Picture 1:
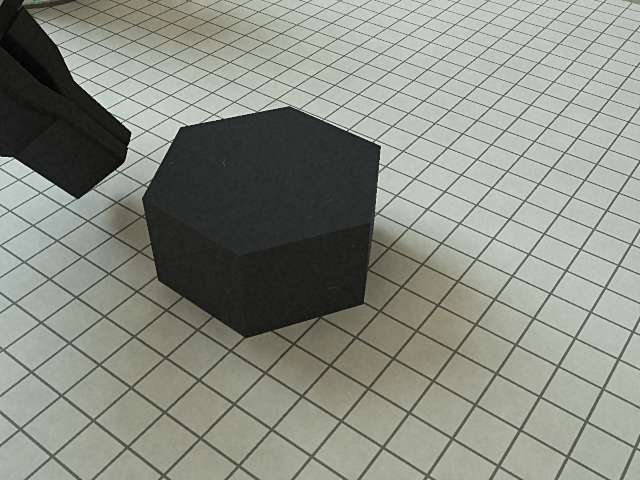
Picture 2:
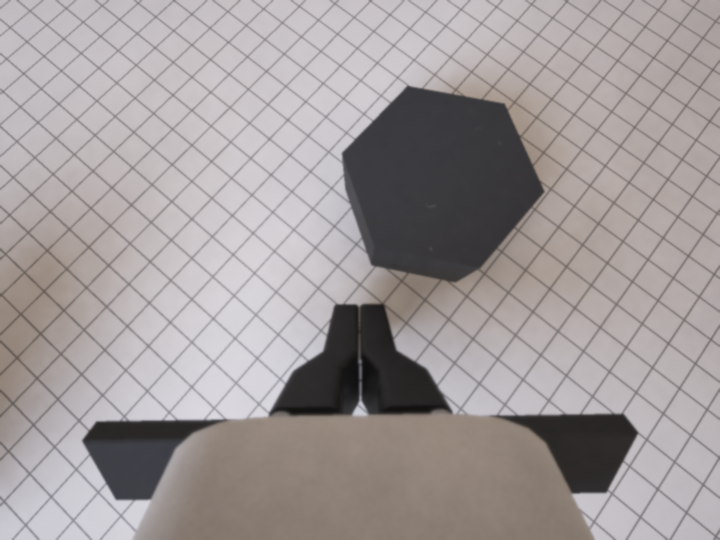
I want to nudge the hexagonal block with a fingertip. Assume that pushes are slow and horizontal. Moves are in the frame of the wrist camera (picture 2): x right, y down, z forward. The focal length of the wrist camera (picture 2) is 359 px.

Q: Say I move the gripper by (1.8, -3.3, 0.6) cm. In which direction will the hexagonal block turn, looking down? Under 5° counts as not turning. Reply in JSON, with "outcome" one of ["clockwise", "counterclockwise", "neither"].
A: {"outcome": "neither"}
